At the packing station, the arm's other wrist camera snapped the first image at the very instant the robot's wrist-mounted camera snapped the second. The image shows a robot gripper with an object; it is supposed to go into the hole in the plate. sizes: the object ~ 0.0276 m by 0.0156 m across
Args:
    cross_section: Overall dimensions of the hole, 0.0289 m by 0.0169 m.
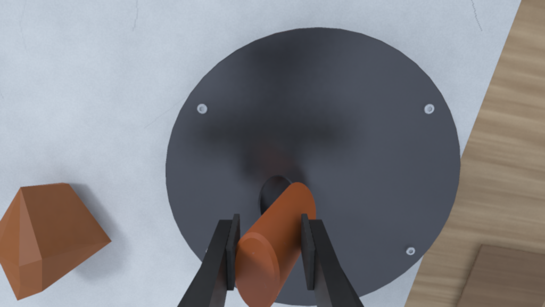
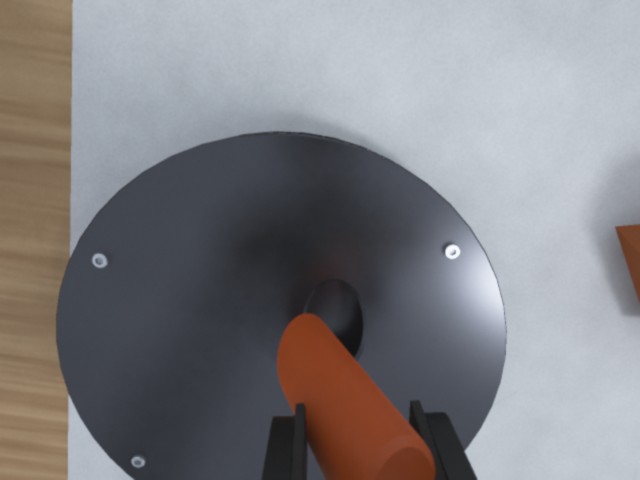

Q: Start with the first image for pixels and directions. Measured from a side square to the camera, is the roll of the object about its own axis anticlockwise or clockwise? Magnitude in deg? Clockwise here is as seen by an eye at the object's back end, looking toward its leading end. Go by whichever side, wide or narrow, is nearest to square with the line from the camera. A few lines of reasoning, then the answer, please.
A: Across its leading end, its midline runs from [284, 209] to [313, 214]
Square to the camera, that would run from [286, 202] to [311, 220]
So it's rolled about 30° anticlockwise
Answer: 30 degrees anticlockwise
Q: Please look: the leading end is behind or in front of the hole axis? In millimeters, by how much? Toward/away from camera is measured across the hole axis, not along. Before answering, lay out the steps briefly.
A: The first image: leading end at [298, 211], hole at [278, 206]
The second image: leading end at [304, 358], hole at [334, 328]
Let g be the gap along the axis, d the offset away from the first image's camera, and s the offset to the right in the first image
s ≈ 8.7 mm
In the first image it looks 2.6 mm out along the axis: 0.42 g + 0.9 d - 0.06 s = 2.6
In the second image it looks 7.2 mm out along the axis: 0.48 g - 0.87 d + 0.05 s = 7.2
Solving: g = 11.0 mm, d = -1.7 mm
Answer: 1.7 mm in front
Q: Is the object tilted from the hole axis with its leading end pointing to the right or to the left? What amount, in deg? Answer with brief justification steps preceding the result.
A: Leading end at [298, 211]
30 mm back along its center line: [274, 246]
If it were straight, that would be at [305, 250]
The difference has a component of 31.0 px to the left
At about 2.9 px/mm, that's 31.0 / 2.9 = 10.7 mm
Its back end leans asin(10.7 / 30) = 21° that way, so its leading end points to the right
Answer: 21 degrees right
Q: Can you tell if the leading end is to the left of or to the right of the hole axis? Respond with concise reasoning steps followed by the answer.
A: Leading end at [298, 211], hole at [278, 206]
Gap along the axis ≈ 10.9 mm
Pushed straight in, it lands at [296, 201]
Its miss has a component of 19.0 px to the right
Scale that way ≈ 2.18 px/mm
Offset = 19.0 / 2.18 = 8.7 mm
Answer: right
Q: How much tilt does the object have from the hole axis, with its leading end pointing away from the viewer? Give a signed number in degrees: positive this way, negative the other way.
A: 3
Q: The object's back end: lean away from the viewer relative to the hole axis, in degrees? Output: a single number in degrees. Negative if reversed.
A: -3
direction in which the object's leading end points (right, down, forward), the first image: [0.35, -0.26, 0.90]
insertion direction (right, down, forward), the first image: [-0.01, -0.28, 0.96]
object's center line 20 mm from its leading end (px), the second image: [334, 405]
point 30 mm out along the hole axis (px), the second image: [339, 396]
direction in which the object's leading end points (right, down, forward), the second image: [-0.36, -0.26, 0.89]
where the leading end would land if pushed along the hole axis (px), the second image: [305, 337]
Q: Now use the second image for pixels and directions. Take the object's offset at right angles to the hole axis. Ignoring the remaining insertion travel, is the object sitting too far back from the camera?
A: Yes.
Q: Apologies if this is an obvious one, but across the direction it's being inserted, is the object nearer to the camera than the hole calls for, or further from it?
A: further
